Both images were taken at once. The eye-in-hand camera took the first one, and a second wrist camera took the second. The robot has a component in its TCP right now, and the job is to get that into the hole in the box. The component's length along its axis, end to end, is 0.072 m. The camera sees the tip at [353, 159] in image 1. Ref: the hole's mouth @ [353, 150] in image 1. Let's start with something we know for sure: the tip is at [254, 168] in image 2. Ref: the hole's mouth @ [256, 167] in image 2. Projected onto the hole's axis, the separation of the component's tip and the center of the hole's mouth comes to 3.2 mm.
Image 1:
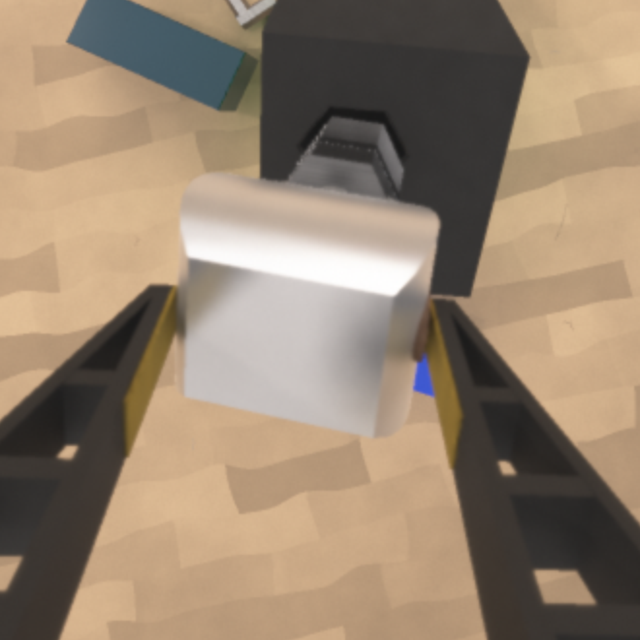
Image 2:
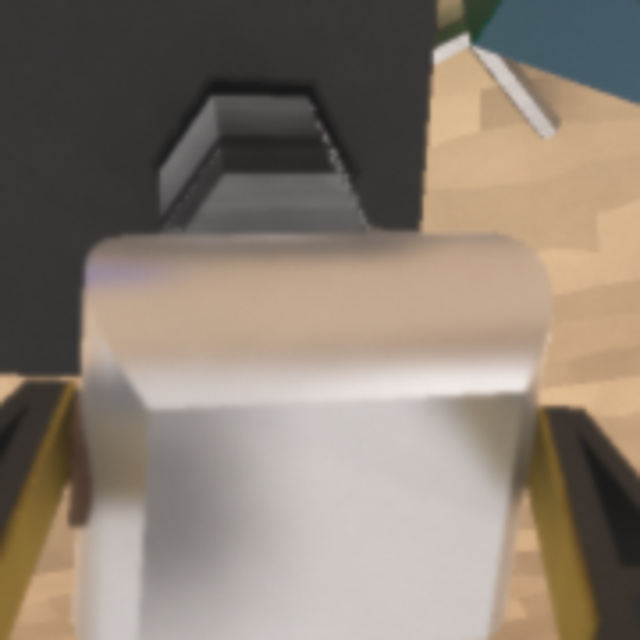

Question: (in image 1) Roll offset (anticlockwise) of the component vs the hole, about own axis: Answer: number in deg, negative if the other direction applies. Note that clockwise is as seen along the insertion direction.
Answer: 0
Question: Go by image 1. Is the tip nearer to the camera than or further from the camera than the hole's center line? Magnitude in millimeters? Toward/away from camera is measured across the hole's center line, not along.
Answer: 0.6 mm further
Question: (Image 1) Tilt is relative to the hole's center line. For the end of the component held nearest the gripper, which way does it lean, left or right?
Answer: left
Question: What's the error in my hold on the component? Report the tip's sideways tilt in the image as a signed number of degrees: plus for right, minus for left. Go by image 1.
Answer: 7°
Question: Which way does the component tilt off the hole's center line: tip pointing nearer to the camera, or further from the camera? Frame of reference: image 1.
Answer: further
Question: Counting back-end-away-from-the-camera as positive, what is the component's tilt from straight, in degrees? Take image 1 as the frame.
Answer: -12 degrees
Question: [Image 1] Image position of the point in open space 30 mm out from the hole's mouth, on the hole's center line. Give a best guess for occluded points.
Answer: [348, 226]
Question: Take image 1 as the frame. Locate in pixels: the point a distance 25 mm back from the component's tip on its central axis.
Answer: [337, 203]
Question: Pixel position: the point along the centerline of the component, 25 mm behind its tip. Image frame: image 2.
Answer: [272, 253]
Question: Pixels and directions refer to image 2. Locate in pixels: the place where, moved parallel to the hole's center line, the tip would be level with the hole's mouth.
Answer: [254, 163]
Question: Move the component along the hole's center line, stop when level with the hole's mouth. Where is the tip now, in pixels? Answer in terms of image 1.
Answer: [353, 152]
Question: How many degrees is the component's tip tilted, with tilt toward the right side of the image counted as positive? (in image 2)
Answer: -7°
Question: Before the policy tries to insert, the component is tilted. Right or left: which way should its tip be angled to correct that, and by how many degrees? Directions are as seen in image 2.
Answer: Right, 7 degrees
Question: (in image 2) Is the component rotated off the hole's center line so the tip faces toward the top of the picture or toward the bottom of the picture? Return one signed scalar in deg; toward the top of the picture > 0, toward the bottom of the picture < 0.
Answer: +12
